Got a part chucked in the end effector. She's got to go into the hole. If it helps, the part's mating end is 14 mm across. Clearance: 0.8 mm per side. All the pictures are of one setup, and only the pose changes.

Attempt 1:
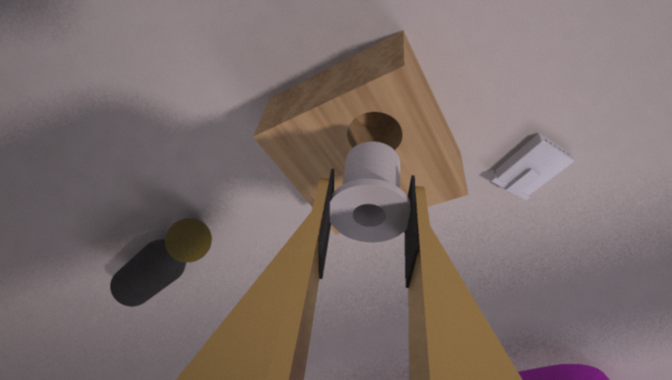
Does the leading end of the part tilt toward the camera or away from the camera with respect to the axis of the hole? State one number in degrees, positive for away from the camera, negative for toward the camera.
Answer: 0
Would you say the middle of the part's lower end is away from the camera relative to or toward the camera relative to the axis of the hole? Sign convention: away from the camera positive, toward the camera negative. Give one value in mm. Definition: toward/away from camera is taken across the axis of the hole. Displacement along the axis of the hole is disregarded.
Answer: 0
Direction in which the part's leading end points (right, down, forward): [0.11, -0.68, 0.72]
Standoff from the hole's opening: 12 mm

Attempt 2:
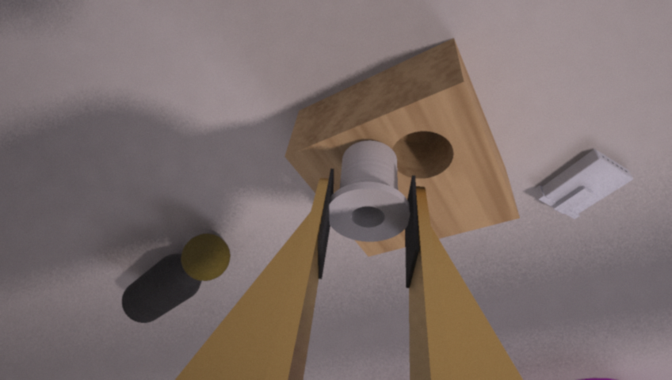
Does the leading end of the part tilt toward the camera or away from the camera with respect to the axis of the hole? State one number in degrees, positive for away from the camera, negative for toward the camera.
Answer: -2
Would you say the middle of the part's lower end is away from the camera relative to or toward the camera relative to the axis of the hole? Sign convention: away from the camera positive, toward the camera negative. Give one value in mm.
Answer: 1
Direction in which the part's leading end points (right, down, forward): [0.08, -0.73, 0.68]
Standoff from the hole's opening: 1 mm

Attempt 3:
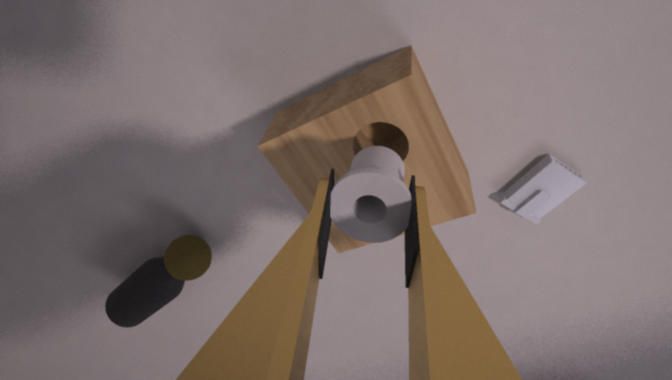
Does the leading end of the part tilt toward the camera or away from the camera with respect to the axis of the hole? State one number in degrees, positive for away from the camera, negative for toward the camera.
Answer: 6
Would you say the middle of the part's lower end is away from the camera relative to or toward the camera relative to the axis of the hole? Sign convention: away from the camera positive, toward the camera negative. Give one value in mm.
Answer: 2
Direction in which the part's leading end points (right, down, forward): [0.18, -0.52, 0.84]
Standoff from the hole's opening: 9 mm

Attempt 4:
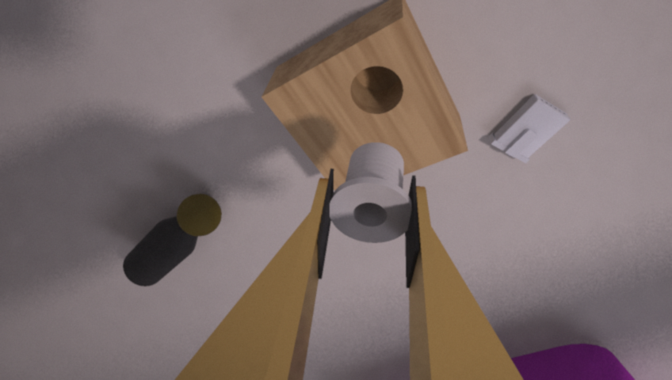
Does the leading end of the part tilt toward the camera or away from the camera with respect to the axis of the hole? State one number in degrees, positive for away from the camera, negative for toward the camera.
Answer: 0
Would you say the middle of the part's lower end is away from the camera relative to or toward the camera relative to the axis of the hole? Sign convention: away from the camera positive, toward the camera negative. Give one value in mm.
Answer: 7
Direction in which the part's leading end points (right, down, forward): [0.15, -0.66, 0.74]
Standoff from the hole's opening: 26 mm

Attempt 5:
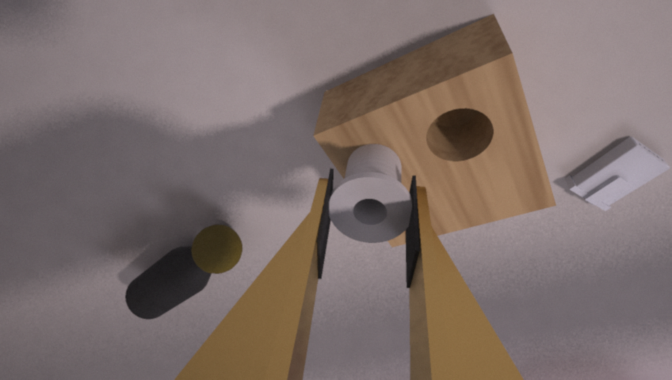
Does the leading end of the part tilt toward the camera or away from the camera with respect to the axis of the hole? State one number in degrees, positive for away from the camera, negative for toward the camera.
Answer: 7
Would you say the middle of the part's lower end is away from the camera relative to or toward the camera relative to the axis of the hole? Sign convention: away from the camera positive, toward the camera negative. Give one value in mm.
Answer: 7
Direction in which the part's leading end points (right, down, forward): [0.13, -0.59, 0.80]
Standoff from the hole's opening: 1 mm

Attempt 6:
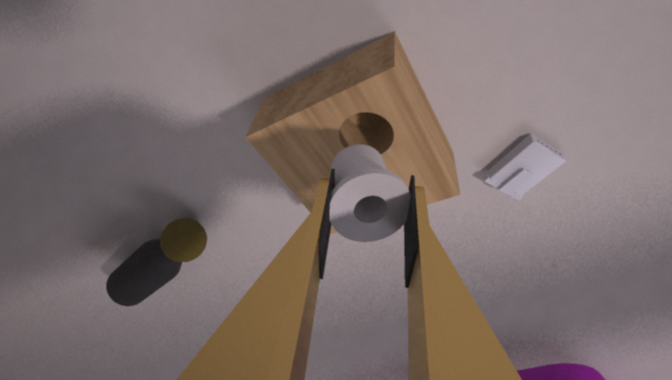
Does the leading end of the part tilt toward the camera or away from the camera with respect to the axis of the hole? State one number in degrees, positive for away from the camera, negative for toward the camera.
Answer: 11
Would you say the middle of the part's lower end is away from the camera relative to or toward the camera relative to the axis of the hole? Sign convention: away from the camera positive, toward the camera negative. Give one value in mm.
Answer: 1
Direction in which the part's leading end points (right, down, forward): [-0.12, -0.54, 0.83]
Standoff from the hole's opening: 13 mm

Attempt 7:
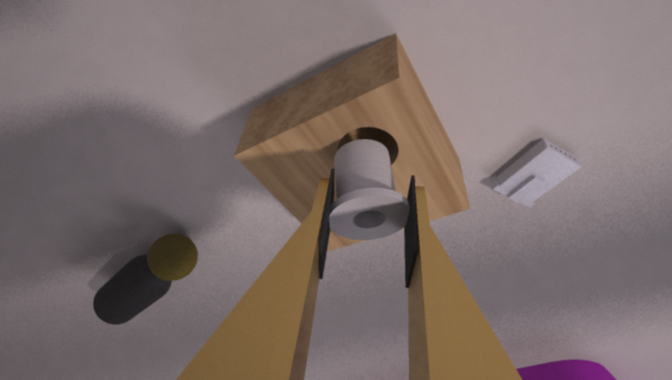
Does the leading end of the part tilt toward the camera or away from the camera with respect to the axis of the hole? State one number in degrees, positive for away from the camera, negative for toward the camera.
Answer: -8
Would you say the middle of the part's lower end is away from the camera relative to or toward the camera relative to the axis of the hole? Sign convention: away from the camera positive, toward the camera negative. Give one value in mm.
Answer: 1
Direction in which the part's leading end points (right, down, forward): [-0.06, -0.80, 0.59]
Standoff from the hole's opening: 1 mm

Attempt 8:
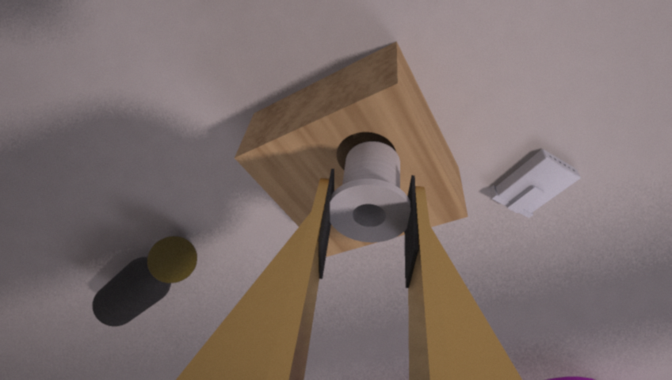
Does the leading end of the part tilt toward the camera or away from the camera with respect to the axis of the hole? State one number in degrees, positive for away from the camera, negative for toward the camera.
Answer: 1
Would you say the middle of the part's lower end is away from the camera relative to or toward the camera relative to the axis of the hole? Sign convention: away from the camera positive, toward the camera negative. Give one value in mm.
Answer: 1
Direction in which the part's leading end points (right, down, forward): [0.11, -0.68, 0.72]
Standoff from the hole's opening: 1 mm
